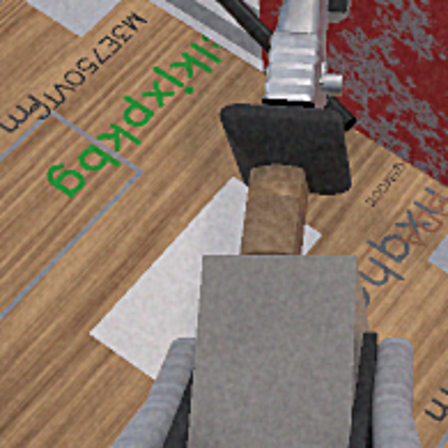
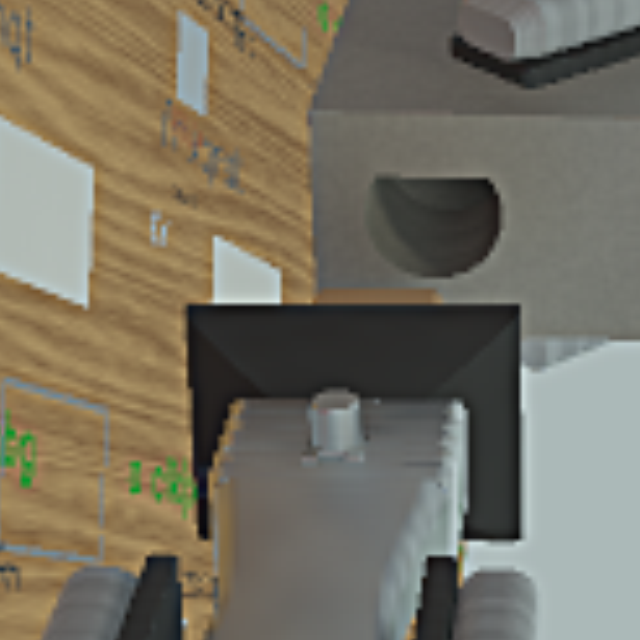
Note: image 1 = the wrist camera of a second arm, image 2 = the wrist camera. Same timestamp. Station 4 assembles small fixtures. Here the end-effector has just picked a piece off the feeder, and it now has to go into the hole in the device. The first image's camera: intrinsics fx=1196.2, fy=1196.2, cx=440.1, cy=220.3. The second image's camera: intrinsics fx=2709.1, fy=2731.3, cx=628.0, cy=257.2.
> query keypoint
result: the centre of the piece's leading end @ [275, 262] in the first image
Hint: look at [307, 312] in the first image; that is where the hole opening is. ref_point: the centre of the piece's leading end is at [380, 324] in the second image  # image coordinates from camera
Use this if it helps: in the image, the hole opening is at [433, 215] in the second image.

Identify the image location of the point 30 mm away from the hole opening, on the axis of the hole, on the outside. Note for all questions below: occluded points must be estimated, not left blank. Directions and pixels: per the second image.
[394, 383]
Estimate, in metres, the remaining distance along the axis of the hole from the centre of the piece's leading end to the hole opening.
0.0092 m
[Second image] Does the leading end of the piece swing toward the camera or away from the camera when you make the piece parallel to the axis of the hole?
toward
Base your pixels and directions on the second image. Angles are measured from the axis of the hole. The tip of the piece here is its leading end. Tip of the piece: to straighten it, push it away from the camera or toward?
Toward
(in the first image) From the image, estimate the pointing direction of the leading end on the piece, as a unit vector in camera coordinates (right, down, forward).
[-0.07, 0.93, -0.36]
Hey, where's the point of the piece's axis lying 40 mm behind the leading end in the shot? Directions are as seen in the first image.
[303, 37]
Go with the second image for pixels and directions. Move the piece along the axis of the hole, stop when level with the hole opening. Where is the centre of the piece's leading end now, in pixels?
[392, 275]
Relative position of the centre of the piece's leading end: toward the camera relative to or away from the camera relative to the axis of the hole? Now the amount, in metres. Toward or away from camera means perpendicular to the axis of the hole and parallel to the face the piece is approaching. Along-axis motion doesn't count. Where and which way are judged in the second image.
away, 0.0063 m
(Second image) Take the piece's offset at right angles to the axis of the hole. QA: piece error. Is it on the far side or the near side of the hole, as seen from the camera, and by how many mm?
Far side, 6.3 mm
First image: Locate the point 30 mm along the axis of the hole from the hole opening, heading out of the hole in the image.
[315, 132]
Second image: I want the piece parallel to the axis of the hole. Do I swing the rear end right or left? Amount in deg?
0 deg
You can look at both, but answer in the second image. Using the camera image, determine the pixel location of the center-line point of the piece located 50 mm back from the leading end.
[307, 627]
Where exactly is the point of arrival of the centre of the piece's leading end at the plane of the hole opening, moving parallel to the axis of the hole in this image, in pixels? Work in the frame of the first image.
[272, 319]
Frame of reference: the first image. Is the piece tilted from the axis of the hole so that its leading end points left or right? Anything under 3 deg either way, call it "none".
left
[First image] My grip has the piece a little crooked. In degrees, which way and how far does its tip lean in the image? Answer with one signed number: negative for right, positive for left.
4°
